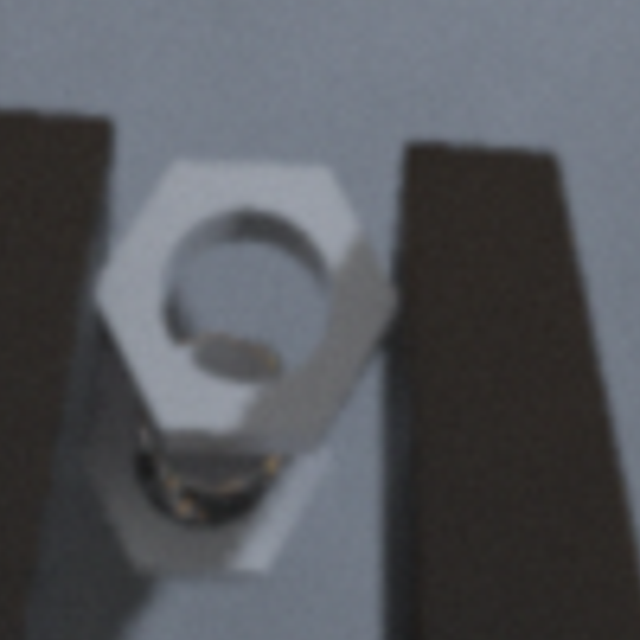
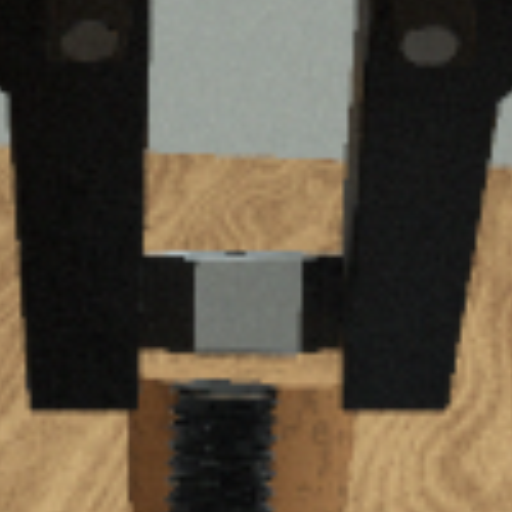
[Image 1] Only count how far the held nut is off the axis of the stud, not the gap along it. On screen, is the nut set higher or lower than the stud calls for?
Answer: higher

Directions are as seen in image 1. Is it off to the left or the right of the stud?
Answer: right

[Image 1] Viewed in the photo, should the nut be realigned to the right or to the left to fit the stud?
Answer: Left

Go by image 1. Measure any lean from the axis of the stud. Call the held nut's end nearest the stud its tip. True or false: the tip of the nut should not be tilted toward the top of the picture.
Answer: False

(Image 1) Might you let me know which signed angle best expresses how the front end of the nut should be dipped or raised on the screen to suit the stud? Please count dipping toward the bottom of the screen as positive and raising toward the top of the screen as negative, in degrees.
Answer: -3°
